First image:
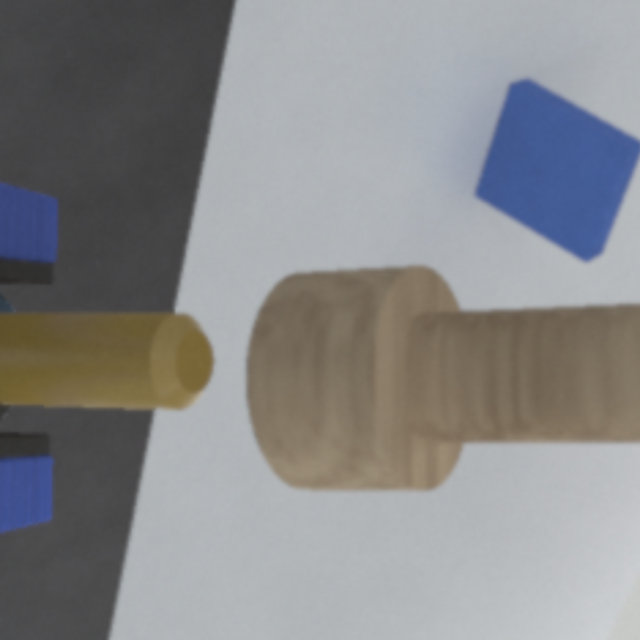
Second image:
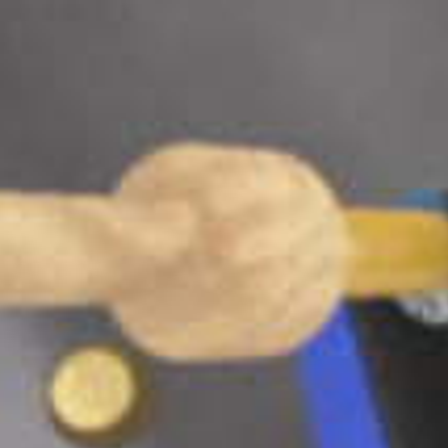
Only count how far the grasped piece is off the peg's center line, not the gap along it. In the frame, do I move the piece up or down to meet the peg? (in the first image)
up
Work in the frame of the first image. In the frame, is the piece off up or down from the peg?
down
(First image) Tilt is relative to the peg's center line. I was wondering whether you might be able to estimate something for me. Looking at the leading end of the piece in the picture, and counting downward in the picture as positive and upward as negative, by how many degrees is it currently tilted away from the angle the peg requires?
+2°
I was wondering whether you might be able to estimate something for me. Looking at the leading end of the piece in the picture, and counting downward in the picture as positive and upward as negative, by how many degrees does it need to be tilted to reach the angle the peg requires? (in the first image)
-2°
